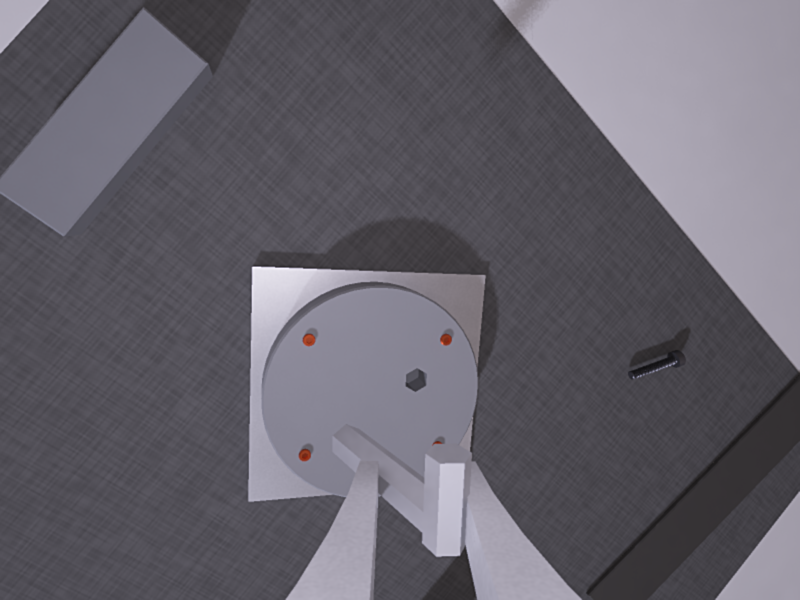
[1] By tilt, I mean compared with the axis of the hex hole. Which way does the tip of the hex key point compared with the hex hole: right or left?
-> Left
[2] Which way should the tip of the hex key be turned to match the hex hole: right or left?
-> Right
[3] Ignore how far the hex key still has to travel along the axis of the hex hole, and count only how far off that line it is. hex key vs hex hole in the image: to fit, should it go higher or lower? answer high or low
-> low
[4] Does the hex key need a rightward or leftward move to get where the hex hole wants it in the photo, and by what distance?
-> Rightward, 35.3 mm
